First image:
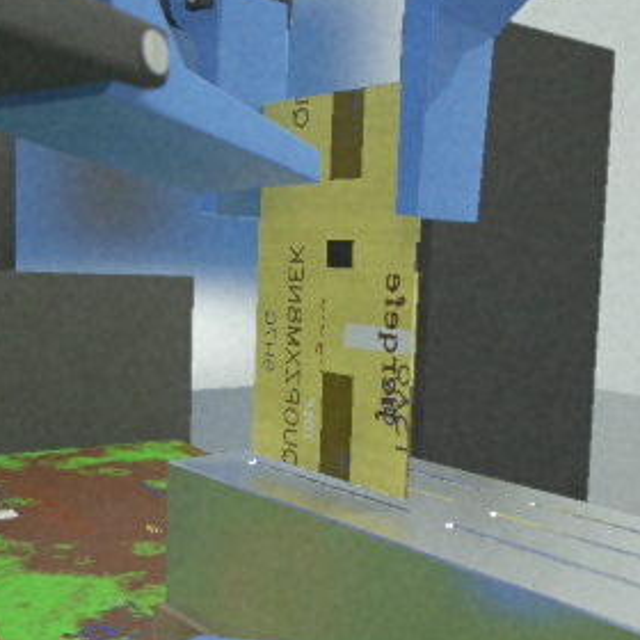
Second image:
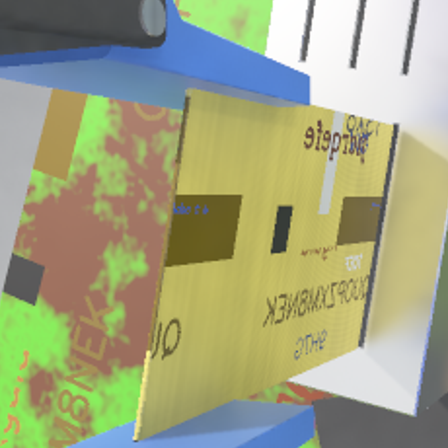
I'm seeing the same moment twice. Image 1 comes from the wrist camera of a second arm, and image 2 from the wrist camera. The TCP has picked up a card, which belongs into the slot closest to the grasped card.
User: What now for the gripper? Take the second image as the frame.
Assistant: It's lined up and straight, so guide it straight in.
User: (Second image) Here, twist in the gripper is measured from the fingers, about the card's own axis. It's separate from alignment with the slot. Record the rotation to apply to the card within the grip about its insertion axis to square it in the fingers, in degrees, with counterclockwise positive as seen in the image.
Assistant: +10.5°
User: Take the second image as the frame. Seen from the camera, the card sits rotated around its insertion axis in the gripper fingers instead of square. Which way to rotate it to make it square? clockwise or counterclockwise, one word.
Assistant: counterclockwise
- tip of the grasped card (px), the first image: [322, 473]
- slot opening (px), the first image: [322, 484]
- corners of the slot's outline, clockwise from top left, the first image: [252, 462], [257, 462], [405, 509], [401, 510]
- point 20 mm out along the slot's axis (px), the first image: [325, 398]
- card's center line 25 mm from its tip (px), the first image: [326, 365]
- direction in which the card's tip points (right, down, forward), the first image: [-0.04, 0.99, 0.09]
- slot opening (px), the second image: [377, 236]
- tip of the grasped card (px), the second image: [374, 237]
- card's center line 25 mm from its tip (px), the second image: [332, 242]
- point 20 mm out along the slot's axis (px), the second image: [345, 240]
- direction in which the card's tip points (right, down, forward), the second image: [0.35, 0.02, 0.94]
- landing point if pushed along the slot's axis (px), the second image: [377, 236]
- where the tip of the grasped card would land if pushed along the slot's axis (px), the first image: [322, 484]
